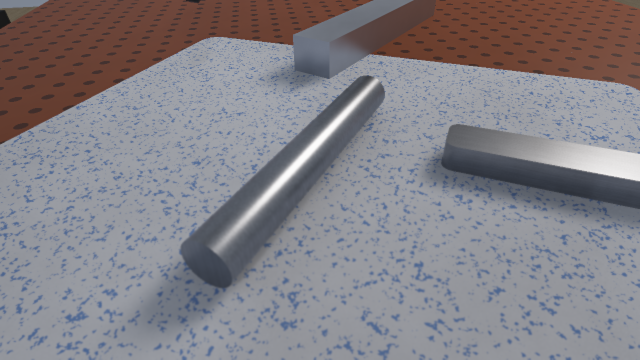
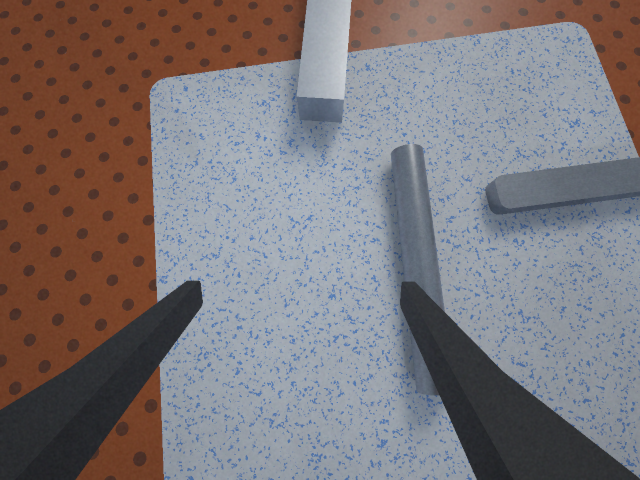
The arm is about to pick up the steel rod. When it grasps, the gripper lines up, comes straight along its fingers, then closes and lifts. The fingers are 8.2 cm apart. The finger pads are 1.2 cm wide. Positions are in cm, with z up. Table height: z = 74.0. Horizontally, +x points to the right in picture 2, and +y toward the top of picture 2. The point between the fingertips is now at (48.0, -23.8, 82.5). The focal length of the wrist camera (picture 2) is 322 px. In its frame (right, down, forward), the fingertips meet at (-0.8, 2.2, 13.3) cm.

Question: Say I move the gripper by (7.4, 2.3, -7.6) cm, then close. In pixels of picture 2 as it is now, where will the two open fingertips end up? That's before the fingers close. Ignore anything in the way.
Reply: (359, 263) and (485, 264)

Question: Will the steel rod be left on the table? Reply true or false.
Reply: false
